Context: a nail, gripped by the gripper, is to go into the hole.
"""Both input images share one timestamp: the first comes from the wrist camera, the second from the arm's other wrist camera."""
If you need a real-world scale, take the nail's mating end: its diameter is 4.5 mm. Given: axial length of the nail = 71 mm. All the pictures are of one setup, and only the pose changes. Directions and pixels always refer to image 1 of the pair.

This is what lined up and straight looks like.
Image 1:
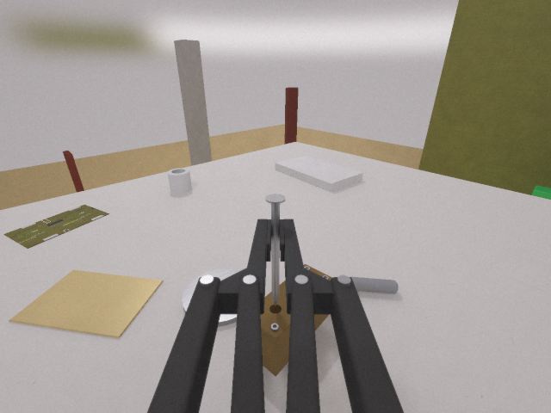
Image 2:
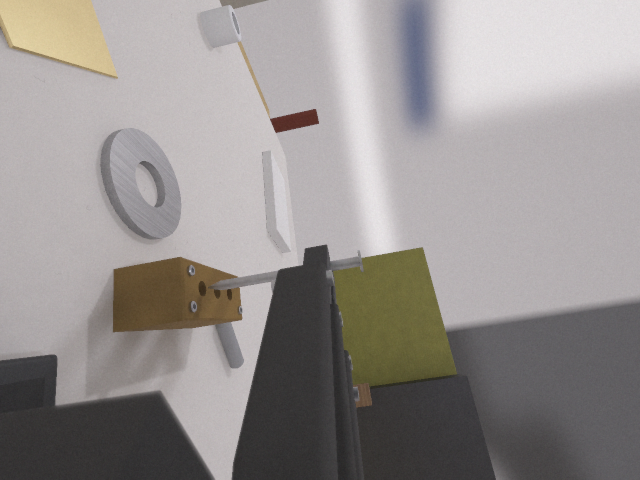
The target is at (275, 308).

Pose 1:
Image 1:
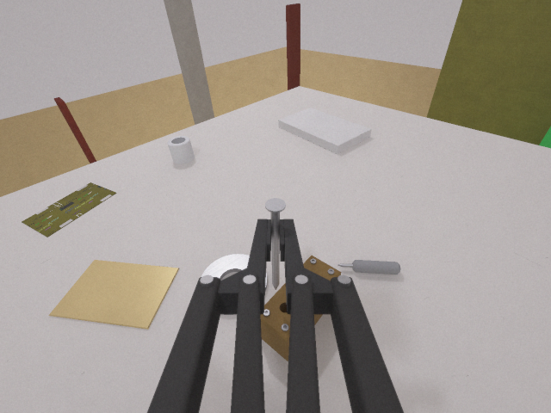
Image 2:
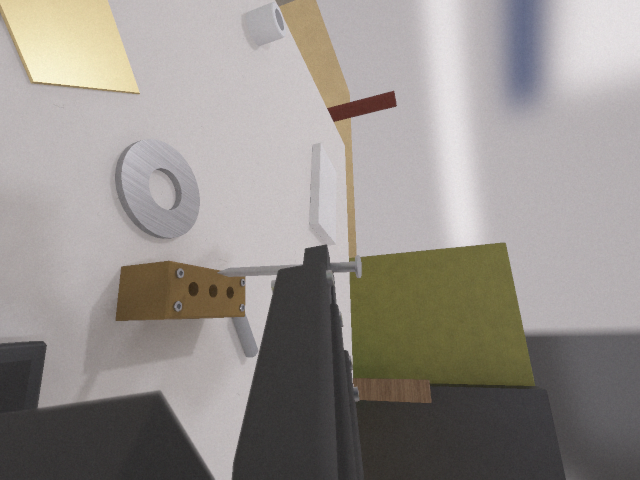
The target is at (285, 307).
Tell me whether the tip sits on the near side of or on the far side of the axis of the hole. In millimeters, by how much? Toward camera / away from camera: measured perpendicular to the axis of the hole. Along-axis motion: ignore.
Far side, 4.9 mm

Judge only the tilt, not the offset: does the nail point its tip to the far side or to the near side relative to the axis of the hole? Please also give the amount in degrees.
Far side, 0.5 degrees

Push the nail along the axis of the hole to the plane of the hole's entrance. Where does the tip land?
(276, 301)

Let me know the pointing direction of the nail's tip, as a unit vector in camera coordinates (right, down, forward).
[0.00, 0.76, 0.65]

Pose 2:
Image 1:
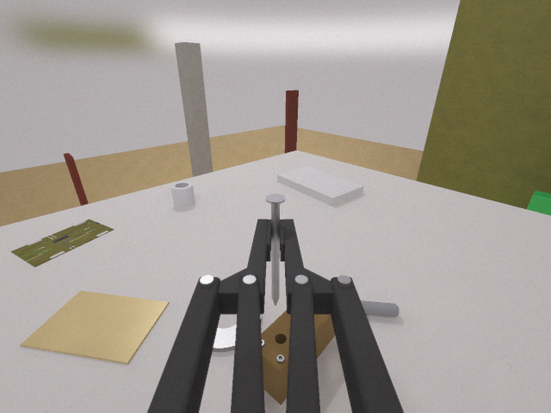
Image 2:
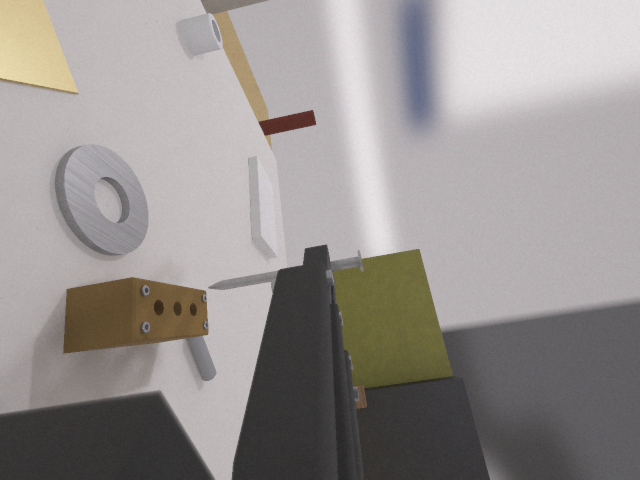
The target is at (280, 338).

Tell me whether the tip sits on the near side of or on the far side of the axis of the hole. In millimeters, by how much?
Far side, 4.3 mm

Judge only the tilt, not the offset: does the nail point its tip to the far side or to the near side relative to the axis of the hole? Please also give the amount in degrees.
0.0 degrees

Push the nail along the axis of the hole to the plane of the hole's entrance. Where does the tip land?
(275, 332)

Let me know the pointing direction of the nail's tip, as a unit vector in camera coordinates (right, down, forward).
[0.00, 0.90, 0.44]
